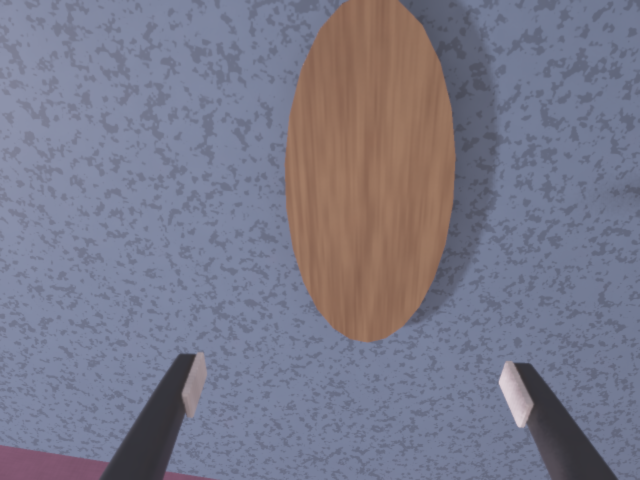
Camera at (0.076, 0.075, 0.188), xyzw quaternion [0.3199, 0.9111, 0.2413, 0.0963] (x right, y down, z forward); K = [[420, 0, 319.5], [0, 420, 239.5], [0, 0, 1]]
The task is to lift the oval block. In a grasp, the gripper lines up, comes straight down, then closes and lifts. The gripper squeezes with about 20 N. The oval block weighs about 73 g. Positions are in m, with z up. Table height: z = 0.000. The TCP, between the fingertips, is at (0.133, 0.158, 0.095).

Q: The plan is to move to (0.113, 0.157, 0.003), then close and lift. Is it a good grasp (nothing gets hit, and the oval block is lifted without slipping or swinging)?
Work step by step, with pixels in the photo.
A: Open fingertips: (280, 200) and (471, 205)
Their height above the table: 0.003 m
Way in: clear.
The fingers overlap it by 0.010 m from their tips.
Width at the pads: 0.076 m
Once gripped, the pads press on it head-on.
Weight: about 73 g
Center of mass: (367, 200), 0.003 m horizontally from the middle of where it's gripped
The pads can hold that.
Answer: Yes
